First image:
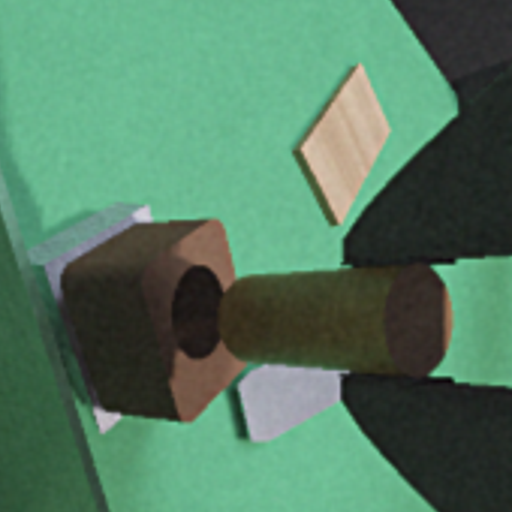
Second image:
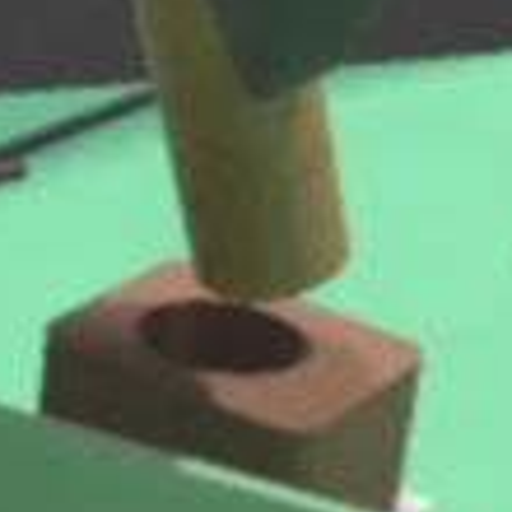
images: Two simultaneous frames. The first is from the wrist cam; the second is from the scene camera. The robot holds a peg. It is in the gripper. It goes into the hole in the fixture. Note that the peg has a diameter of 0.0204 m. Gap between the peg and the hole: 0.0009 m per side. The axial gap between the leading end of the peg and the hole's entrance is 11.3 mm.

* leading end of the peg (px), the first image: (253, 319)
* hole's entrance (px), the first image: (200, 312)
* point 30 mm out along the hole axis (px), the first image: (319, 316)
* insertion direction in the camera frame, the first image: [-0.85, -0.03, 0.53]
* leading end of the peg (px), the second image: (272, 256)
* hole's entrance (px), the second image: (223, 336)
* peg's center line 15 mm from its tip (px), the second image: (252, 156)
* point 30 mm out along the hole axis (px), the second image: (253, 119)
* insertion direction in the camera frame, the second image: [-0.21, 0.86, 0.46]
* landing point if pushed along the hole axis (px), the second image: (261, 335)
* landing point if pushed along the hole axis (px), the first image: (211, 317)
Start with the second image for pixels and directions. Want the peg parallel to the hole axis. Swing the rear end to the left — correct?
no
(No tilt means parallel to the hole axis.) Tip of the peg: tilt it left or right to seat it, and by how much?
Left by 16°
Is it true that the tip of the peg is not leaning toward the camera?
Yes
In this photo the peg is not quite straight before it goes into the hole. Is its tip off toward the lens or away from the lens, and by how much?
Away from the lens, 10°
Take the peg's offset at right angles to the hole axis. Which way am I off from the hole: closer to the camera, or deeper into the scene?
Deeper into the scene.
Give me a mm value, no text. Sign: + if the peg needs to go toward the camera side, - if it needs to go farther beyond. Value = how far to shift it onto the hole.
1.9
